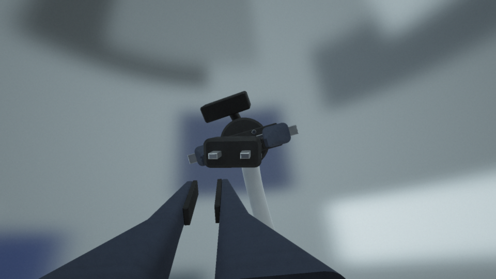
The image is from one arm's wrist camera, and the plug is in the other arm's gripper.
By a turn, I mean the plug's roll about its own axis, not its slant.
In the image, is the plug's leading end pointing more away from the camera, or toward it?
toward
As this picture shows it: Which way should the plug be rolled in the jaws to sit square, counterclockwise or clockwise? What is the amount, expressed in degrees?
15° counterclockwise
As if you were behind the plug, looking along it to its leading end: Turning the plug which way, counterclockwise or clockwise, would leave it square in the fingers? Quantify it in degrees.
15° clockwise
